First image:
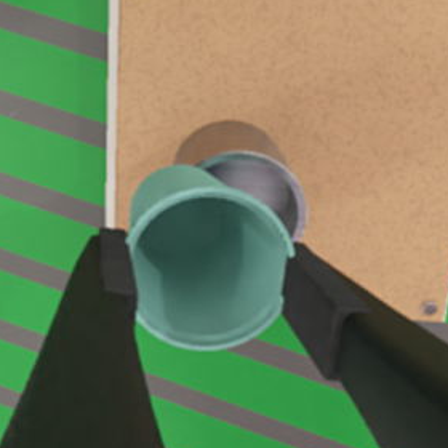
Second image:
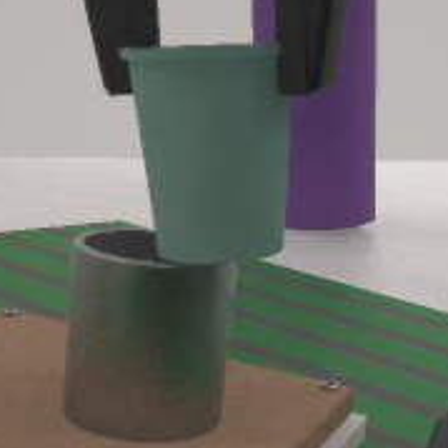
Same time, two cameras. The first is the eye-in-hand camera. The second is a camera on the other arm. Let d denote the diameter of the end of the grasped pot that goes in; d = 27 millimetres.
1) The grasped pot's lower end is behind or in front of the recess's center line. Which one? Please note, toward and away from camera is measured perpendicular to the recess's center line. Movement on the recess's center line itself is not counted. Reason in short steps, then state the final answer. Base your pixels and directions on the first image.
The first image: tip at (178, 212), recess at (237, 215)
The second image: tip at (221, 249), recess at (156, 246)
Let g be the gap along the axis, d the offset away from the first image's camera, and s the offset to the right in the first image
s ≈ -15.6 mm
In the first image it looks -4.0 mm out along the axis: 0.36 g + 0.93 d + 0.11 s = -4.0
In the second image it looks 0.4 mm out along the axis: 0.98 g + 0.2 d + 0.06 s = 0.4
Solving: g = 2.0 mm, d = -3.2 mm
=> in front

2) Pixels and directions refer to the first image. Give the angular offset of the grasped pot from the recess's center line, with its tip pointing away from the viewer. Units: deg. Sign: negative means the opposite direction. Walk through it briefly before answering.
Tip at (178, 212)
30 mm back along its center line: (196, 250)
If it were straight, that would be at (178, 257)
The difference has a component of 4.9 px toward the viewer
At about 4.0 px/mm, that's 4.9 / 4.0 = 1.2 mm
Its tail end leans asin(1.2 / 30) = 2° that way, so its tip points away from the viewer
=> 2

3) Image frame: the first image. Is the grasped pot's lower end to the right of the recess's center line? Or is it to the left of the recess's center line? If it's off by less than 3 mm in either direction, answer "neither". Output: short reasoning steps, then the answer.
Tip at (178, 212), recess at (237, 215)
Gap along the axis ≈ 2.1 mm
Pushed straight in, it lands at (178, 209)
Its miss has a component of 57.7 px to the left
Scale that way ≈ 3.7 px/mm
Offset = 57.7 / 3.7 = 15.6 mm
=> left
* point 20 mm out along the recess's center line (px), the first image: (244, 244)
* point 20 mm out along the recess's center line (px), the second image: (164, 156)
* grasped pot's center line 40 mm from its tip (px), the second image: (211, 59)
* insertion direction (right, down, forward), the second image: [-0.12, 0.96, 0.25]
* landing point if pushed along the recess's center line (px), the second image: (220, 259)
